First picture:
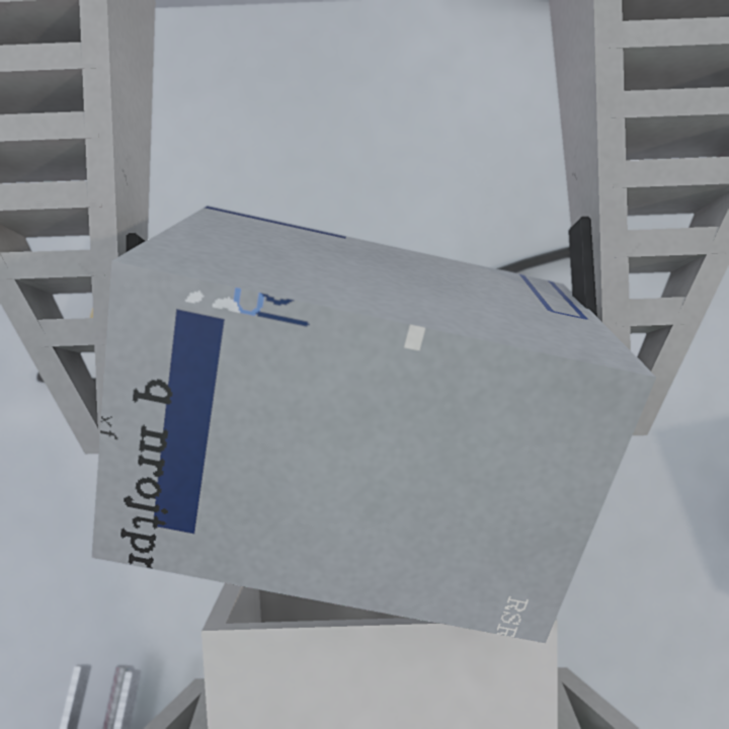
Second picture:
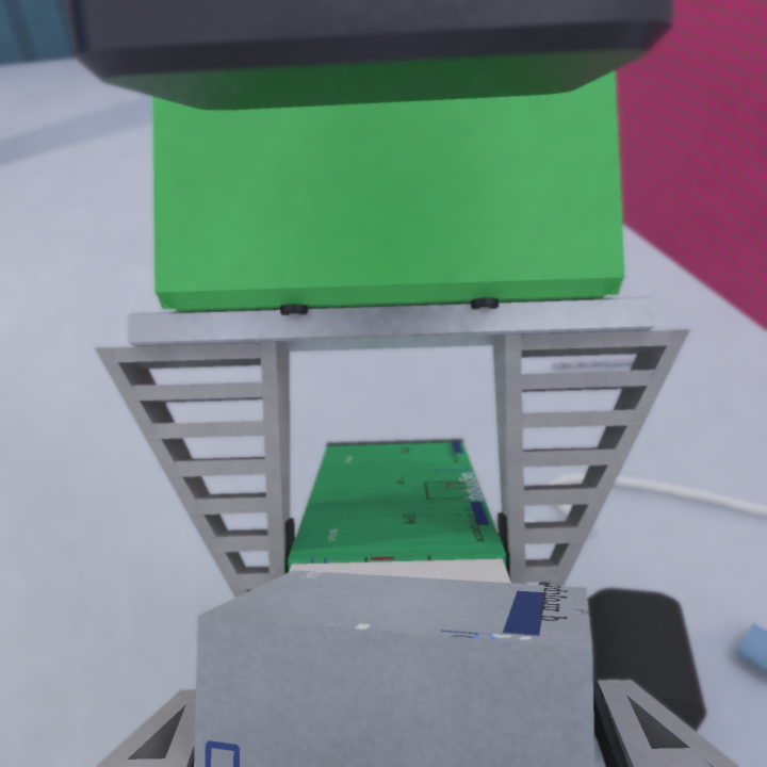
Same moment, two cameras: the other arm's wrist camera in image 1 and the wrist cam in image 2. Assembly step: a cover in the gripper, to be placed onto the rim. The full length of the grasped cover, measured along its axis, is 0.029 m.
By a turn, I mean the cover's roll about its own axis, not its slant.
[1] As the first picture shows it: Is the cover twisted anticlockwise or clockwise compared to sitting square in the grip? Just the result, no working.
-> Clockwise

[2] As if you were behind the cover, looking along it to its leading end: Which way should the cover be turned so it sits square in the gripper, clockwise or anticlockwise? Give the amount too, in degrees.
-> Anticlockwise, 1.9°

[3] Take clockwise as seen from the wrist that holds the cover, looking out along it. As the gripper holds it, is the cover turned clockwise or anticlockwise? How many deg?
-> Clockwise, 1.9°
